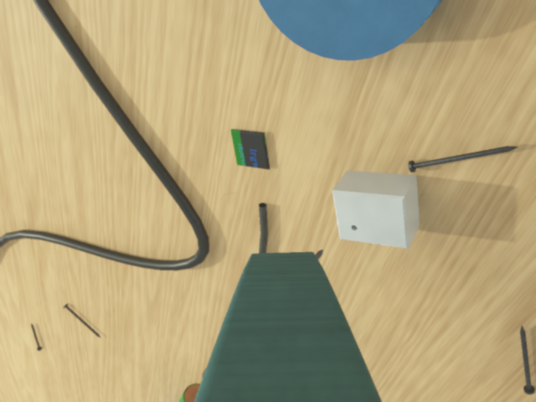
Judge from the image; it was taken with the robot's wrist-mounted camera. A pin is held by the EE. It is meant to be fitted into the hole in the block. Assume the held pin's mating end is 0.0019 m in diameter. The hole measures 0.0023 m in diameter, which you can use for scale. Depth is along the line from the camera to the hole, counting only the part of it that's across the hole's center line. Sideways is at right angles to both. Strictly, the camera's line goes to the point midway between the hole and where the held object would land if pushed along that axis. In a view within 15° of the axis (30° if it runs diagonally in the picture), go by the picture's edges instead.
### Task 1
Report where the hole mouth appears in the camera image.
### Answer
x=354, y=227
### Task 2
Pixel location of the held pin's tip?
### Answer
x=322, y=249
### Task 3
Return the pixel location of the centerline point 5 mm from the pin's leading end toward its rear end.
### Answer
x=317, y=255
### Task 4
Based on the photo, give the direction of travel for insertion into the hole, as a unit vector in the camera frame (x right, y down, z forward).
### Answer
[0.47, -0.52, 0.71]
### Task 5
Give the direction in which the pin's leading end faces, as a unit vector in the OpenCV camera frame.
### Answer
[0.40, -0.31, 0.86]
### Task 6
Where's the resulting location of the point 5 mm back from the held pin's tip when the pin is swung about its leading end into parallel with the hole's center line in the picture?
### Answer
x=316, y=258
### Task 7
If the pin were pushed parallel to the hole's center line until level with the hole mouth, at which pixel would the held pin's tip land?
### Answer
x=345, y=215
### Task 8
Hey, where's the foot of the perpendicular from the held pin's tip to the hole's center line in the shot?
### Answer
x=332, y=262
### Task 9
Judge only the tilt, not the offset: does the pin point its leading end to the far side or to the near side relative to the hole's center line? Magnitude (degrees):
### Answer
16° to the far side
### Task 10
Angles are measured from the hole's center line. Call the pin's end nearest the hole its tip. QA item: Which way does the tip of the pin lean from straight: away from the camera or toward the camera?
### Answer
The tip leans 16° away from the camera.
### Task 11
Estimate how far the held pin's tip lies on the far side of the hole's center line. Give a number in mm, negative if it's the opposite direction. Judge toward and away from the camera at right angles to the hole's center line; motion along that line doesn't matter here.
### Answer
-3
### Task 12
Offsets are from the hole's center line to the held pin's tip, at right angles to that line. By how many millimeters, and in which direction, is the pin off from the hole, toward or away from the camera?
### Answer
3 mm toward the camera
